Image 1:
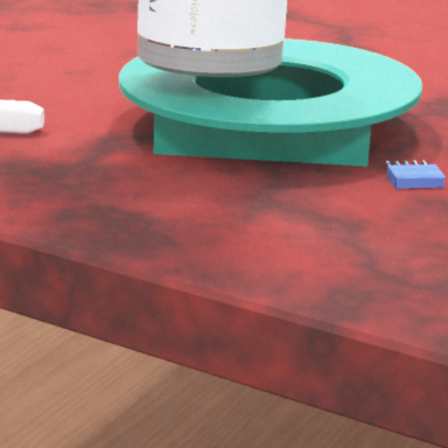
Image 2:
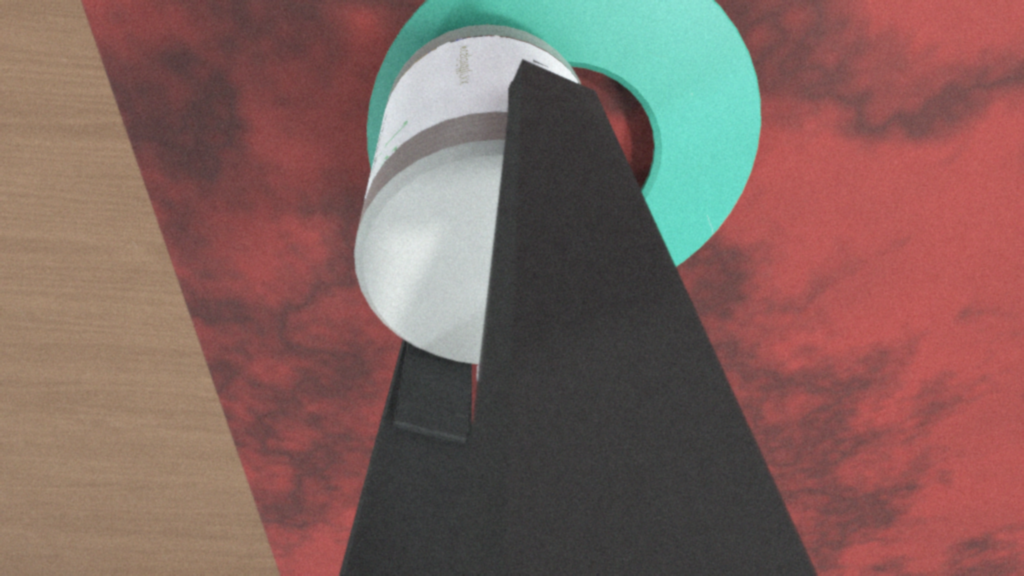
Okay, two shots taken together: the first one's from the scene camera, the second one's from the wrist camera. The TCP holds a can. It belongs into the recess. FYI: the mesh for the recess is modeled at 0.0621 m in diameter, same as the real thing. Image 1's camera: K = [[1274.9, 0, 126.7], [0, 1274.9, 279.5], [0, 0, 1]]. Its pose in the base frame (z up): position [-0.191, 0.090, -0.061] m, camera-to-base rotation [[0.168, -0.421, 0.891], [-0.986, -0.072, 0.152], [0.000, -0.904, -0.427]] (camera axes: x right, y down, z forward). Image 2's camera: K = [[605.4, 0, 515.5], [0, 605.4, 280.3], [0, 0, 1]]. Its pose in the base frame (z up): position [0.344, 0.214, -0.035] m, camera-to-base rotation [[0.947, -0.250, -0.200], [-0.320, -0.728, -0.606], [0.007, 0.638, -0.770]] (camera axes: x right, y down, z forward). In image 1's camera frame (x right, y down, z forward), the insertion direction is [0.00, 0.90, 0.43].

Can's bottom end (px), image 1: [209, 61]
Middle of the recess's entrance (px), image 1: [269, 76]
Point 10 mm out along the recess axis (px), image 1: [270, 53]
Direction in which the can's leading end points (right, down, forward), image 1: [-0.03, 0.92, 0.38]
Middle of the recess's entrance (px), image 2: [559, 162]
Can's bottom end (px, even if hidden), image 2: [487, 126]
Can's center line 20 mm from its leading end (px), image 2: [490, 159]
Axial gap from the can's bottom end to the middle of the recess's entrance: 9.9 mm
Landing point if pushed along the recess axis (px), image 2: [488, 112]
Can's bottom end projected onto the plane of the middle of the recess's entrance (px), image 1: [208, 84]
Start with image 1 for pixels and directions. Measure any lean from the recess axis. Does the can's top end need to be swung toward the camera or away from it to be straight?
The top end needs to be swung toward the camera.
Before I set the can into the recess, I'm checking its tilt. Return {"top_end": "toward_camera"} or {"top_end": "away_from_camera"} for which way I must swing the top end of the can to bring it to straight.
{"top_end": "toward_camera"}
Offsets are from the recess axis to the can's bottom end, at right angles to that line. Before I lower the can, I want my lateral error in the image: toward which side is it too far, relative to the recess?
The left.
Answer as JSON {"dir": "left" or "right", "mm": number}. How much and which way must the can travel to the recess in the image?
{"dir": "right", "mm": 25.0}
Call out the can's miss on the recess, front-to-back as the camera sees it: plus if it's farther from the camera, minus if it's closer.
-13.8 mm
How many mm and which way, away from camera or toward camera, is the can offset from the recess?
13.8 mm toward the camera.
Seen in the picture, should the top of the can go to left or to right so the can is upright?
left
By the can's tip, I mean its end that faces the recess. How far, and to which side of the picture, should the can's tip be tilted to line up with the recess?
2° to the right
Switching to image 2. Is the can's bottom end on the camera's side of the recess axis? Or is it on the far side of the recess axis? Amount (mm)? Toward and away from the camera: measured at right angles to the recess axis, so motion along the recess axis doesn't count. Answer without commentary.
18.6 mm to the camera's side
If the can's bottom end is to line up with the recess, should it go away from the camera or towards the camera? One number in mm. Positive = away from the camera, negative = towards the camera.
+18.6
